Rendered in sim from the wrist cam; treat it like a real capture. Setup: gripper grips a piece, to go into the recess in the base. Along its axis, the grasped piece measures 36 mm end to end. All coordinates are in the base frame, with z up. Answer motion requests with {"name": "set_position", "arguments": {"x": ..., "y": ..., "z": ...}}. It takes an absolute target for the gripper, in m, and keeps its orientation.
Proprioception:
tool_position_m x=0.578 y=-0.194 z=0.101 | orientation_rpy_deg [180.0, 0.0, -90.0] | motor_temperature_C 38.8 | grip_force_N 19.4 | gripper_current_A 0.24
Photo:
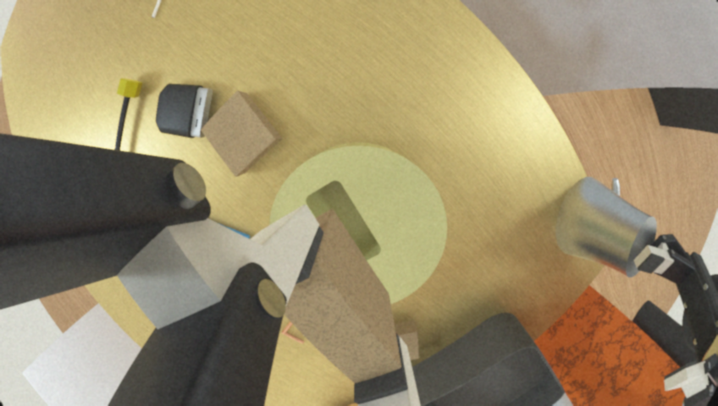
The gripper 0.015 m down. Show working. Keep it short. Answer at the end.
Now at x=0.578 y=-0.194 z=0.101
Move by x=0.000 y=0.000 z=-0.015
x: 0.578 + 0.000 = 0.578
y: -0.194 + 0.000 = -0.194
z: 0.101 - 0.015 = 0.086
=> {"name": "set_position", "arguments": {"x": 0.578, "y": -0.194, "z": 0.086}}
